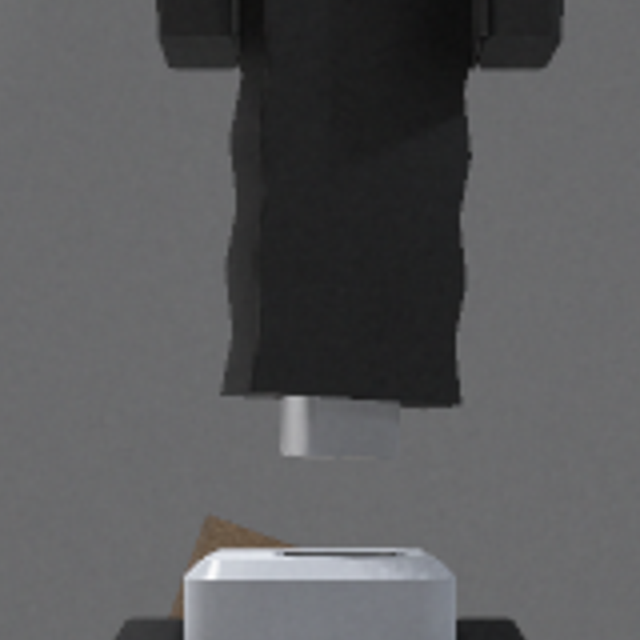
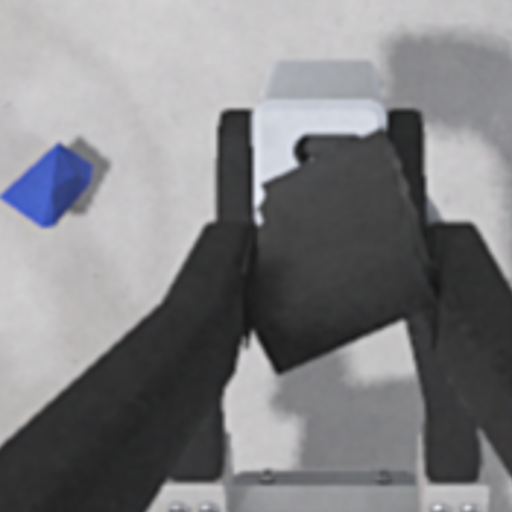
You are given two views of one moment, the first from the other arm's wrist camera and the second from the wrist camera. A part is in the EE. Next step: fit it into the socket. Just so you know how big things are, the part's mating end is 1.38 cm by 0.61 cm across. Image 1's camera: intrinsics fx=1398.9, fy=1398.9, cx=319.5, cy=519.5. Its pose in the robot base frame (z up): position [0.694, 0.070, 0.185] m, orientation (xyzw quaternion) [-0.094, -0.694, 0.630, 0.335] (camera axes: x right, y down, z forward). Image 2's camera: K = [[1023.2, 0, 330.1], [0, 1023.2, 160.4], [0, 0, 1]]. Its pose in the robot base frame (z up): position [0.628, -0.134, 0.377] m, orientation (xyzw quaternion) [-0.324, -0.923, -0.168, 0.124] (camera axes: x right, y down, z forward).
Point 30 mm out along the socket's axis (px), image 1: (340, 281)
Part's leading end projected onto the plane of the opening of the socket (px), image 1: (340, 553)
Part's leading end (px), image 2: (330, 166)
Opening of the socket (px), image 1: (340, 553)
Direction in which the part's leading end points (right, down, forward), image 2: [-0.03, -0.28, 0.96]
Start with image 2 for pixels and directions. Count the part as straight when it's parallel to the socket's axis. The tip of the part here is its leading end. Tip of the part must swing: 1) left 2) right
2
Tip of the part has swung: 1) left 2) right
1
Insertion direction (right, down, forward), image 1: [0.00, 1.00, 0.02]
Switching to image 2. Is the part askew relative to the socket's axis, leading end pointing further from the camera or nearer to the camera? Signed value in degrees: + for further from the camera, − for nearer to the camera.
0
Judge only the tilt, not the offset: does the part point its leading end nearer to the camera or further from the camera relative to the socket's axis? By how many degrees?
0°
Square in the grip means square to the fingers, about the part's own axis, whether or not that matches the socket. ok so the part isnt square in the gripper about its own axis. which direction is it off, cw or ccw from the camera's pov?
ccw
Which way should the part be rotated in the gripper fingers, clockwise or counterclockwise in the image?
Clockwise
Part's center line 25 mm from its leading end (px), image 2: (334, 207)
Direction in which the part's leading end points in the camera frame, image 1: [-0.04, 1.00, 0.02]
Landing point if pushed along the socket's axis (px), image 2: (330, 151)
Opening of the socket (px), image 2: (330, 151)
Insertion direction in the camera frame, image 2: [0.01, -0.28, 0.96]
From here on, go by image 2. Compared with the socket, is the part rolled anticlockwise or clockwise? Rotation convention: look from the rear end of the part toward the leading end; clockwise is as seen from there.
Anticlockwise
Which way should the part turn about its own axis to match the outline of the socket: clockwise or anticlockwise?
Clockwise
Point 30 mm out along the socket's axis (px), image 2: (329, 197)
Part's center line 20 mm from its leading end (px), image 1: (347, 276)
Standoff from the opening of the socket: 10.6 mm
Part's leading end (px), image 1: (340, 458)
